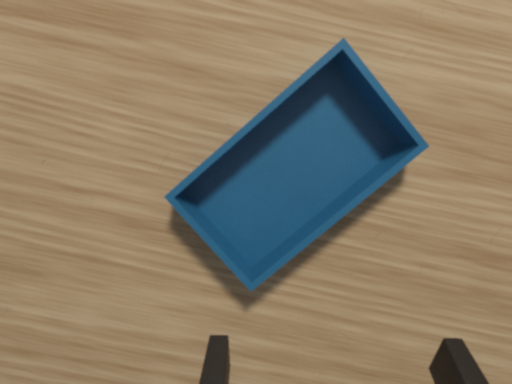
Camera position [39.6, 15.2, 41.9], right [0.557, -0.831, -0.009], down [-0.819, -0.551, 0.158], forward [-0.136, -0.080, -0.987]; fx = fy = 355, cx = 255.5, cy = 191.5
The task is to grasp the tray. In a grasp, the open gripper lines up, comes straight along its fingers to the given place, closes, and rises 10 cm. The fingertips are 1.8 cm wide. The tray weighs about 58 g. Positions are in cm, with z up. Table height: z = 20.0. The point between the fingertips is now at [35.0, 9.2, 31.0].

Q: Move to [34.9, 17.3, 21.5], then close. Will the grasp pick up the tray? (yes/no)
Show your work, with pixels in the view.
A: Open fingertips: [125, 181] and [243, 182]
Their height above the table: 1.5 cm
Way in: clear.
The fingers overlap it by 1.7 cm from their tips.
Width at the pads: 2.0 cm
Once gripped, the pads press on it about 20° from head-on.
Weight: about 58 g
Center of mass: [291, 168]
The pads can hold that.
Answer: yes

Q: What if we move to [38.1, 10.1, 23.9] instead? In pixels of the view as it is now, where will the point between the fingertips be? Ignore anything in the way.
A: [325, 214]

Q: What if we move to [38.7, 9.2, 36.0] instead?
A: [508, 366]

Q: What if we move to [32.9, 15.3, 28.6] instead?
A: [163, 274]

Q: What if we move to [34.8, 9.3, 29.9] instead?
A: [322, 337]

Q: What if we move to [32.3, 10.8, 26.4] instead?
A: [250, 319]
